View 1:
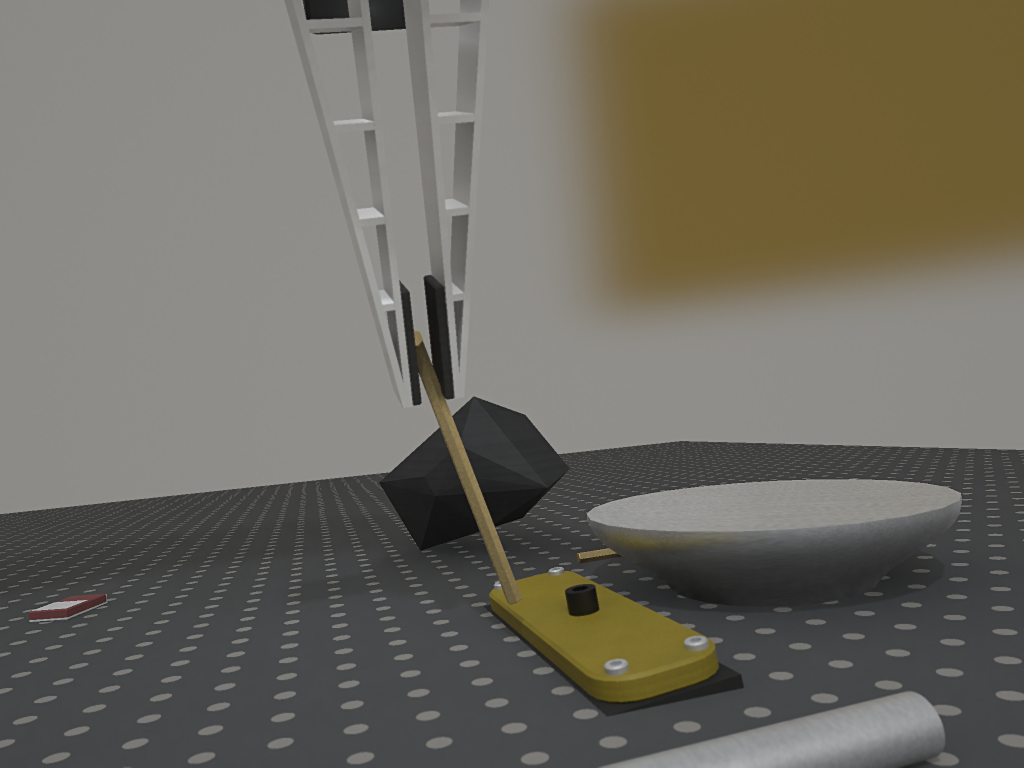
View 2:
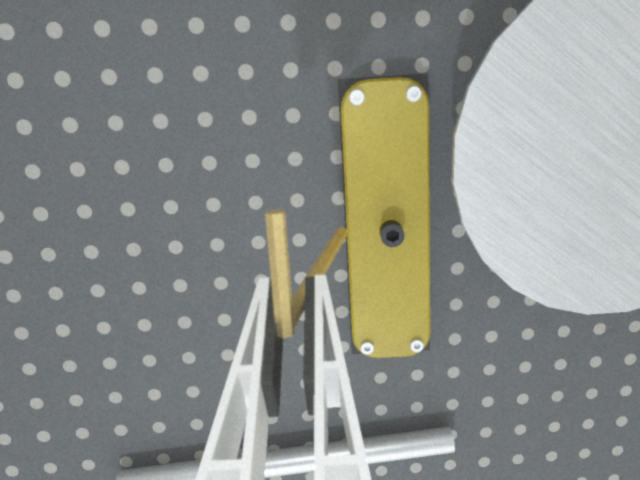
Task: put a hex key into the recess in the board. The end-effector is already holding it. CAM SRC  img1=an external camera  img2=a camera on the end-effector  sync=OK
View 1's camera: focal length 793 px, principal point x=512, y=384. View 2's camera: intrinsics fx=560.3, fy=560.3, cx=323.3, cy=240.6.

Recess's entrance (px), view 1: x=580, y=588
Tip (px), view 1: x=515, y=601
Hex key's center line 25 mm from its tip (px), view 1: x=481, y=515
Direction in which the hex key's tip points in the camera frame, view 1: [0.36, 0.93, 0.04]
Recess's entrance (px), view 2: x=392, y=236
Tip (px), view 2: x=341, y=232
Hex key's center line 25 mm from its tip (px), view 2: x=328, y=254
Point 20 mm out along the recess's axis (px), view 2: x=399, y=254
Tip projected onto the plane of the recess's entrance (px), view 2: x=341, y=231
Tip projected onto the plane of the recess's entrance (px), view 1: x=515, y=602
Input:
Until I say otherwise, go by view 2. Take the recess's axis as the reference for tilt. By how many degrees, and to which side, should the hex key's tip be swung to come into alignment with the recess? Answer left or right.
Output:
11 degrees, left
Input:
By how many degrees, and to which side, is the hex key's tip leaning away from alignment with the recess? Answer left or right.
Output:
11 degrees, right
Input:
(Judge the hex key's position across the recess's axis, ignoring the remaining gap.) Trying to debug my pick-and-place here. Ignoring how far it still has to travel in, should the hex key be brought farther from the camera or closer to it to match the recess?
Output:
Farther
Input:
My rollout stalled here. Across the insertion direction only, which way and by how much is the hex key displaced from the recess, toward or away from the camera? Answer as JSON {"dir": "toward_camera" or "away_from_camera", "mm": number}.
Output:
{"dir": "toward_camera", "mm": 5}
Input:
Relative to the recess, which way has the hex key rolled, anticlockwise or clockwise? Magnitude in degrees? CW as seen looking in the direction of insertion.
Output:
0°
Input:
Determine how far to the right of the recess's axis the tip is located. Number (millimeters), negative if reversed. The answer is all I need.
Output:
-17
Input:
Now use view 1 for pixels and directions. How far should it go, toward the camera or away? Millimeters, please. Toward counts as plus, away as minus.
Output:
-2 mm
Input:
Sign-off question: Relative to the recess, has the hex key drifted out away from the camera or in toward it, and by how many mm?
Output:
In toward the camera, 2 mm
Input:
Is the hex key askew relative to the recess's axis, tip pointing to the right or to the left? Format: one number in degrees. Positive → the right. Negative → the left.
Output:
+11
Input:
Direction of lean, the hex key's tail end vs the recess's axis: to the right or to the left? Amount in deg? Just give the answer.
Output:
11° left
